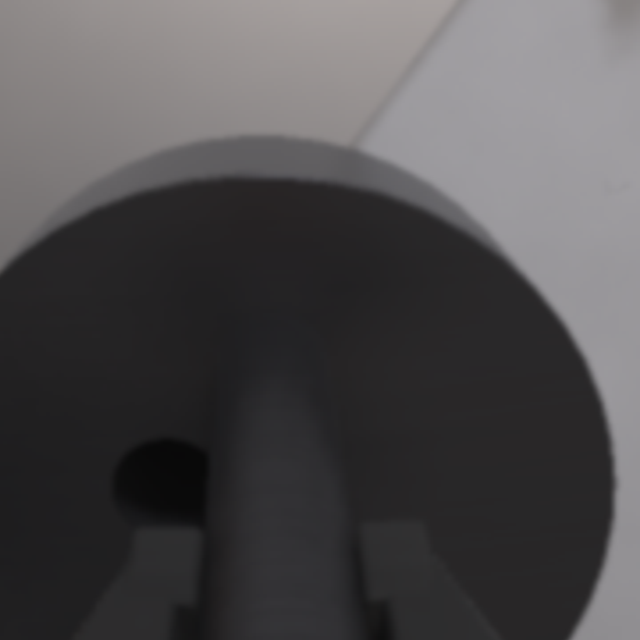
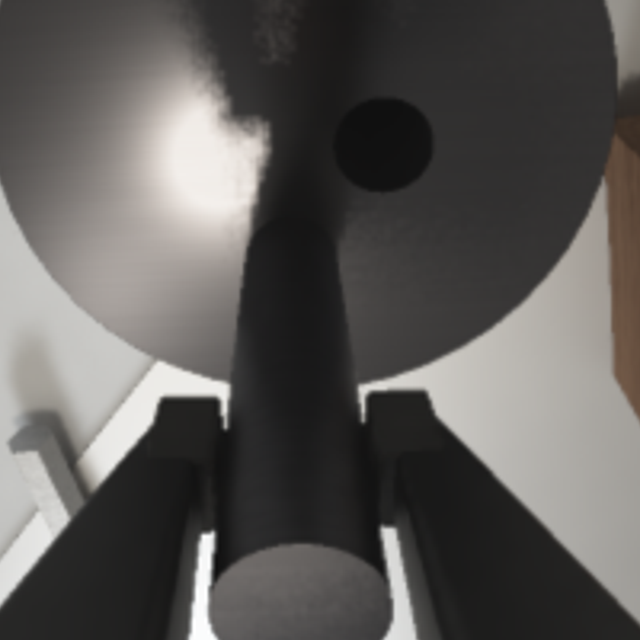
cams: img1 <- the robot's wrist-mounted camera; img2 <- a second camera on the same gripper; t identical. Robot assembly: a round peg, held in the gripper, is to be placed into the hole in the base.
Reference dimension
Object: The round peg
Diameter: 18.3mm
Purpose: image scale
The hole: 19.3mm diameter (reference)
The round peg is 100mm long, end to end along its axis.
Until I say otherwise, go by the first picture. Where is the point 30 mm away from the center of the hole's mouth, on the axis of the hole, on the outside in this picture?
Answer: x=155, y=558
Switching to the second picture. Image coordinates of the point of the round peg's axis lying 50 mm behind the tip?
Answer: x=293, y=379
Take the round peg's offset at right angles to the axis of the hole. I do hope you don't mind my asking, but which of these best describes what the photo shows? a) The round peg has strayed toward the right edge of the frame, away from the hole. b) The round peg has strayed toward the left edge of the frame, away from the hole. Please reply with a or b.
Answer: b
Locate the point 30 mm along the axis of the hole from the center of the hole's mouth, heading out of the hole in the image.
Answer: x=404, y=207
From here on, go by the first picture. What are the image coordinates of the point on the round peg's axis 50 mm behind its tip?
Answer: x=277, y=499
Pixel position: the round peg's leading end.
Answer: x=272, y=363
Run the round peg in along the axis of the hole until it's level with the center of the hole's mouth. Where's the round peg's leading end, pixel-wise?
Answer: x=272, y=361
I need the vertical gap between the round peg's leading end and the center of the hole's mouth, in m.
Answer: 0.0011 m
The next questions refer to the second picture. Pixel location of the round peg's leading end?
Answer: x=291, y=260
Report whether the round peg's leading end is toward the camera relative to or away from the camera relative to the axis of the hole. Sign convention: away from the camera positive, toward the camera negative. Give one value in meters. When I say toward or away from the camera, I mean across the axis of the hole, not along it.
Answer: 0.0204
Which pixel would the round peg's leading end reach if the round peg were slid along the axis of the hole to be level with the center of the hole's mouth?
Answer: x=290, y=258
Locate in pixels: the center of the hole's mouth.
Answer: x=384, y=145
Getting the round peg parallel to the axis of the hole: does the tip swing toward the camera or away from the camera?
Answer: Toward
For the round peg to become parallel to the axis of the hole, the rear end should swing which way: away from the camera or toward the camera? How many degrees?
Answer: Away, 6°
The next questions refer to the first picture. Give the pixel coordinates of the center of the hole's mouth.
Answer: x=168, y=489
